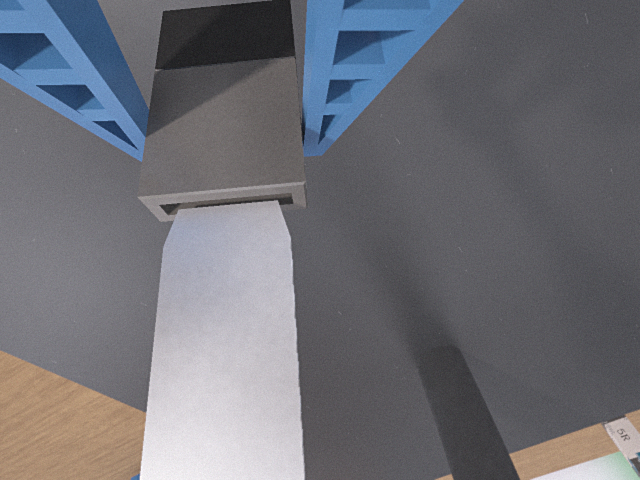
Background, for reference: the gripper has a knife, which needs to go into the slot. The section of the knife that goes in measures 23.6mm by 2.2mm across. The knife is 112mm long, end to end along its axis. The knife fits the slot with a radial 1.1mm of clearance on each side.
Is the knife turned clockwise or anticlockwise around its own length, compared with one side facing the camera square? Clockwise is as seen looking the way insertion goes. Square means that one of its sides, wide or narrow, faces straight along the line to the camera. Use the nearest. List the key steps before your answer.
Across its leading end, its midline runs from (179, 210) to (278, 201)
Square to the camera, that would run from (176, 204) to (278, 208)
So it's rolled about 15° anticlockwise
Answer: anticlockwise

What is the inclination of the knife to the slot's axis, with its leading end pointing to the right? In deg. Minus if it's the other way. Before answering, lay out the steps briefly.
Leading end at (228, 206)
30 mm back along its center line: (225, 367)
If it were straight, that would be at (225, 367)
The difference has a component of 0.3 px to the left
At about 6.31 px/mm, that's 0.3 / 6.31 = 0.0 mm
Its back end leans asin(0.0 / 30) = 0° that way
Answer: 0

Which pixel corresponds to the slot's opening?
(227, 204)

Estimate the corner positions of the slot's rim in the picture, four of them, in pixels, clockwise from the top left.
(158, 204), (291, 192), (293, 203), (167, 215)

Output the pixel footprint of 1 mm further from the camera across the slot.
2.5

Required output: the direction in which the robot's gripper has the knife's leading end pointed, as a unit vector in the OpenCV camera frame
[-0.08, -0.90, 0.42]

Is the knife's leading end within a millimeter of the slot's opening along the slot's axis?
yes

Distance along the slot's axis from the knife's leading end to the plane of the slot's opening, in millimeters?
0.6 mm

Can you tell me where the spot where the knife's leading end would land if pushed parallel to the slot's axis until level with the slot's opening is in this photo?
(228, 203)
